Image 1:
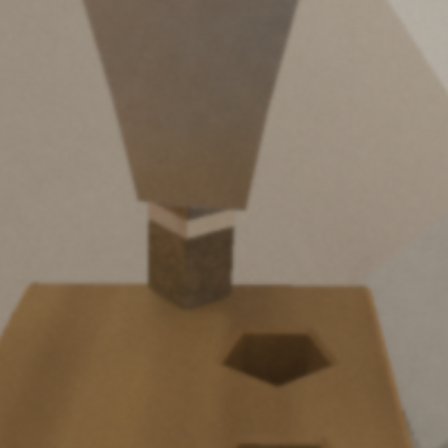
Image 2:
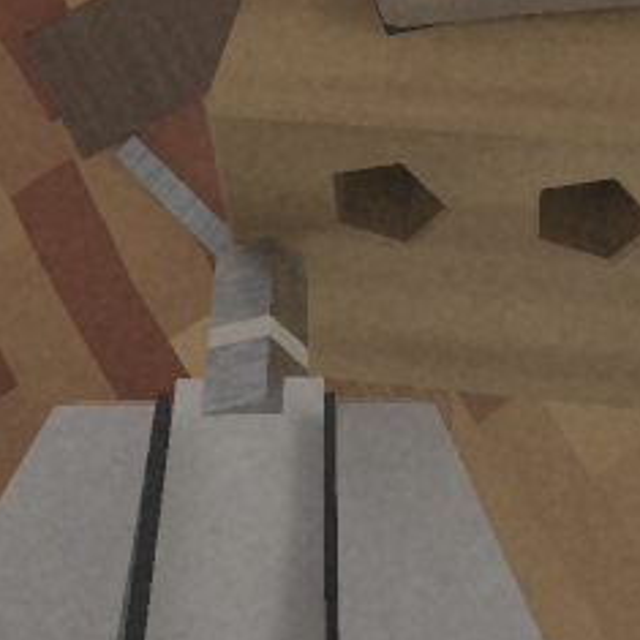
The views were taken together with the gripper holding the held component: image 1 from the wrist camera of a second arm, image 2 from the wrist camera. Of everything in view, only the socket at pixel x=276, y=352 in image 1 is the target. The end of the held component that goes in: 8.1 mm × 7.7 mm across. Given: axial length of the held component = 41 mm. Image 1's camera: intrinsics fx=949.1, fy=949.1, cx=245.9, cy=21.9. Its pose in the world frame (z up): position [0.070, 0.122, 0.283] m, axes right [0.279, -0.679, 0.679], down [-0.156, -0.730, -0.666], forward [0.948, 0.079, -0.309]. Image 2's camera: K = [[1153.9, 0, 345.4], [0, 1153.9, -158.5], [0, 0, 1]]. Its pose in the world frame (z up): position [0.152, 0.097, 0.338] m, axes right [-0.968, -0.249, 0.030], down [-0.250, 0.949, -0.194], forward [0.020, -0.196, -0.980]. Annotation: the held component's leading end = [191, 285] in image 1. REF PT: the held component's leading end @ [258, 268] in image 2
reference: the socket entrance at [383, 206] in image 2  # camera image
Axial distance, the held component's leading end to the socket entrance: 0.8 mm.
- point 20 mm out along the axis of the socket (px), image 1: [278, 125]
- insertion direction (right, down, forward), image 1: [0.00, 0.99, 0.16]
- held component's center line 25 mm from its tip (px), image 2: [241, 573]
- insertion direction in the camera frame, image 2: [0.15, -0.53, 0.83]
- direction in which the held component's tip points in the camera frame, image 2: [-0.02, -0.49, 0.87]
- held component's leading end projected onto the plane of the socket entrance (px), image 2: [261, 260]
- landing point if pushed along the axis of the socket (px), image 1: [191, 293]
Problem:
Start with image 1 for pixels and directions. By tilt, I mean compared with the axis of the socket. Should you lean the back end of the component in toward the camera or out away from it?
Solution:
away
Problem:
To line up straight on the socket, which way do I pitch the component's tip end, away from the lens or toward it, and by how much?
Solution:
Toward the lens, 10°
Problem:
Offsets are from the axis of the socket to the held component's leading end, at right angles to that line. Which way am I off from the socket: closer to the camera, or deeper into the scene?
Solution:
Deeper into the scene.
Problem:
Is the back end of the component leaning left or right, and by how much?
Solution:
Right, 2°
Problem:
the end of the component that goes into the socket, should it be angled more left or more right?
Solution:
right
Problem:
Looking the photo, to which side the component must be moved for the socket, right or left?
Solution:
Right
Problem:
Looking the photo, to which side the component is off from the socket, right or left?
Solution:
Left
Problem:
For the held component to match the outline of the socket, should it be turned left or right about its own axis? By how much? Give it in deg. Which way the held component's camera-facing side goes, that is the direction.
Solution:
right, 5°
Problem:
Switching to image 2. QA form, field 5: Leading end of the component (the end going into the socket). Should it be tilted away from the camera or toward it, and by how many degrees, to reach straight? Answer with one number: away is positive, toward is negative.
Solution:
-5°
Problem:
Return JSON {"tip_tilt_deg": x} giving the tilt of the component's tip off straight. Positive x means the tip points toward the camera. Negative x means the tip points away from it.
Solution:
{"tip_tilt_deg": -5}
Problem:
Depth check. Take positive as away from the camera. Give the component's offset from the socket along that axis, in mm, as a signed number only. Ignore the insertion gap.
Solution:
+10
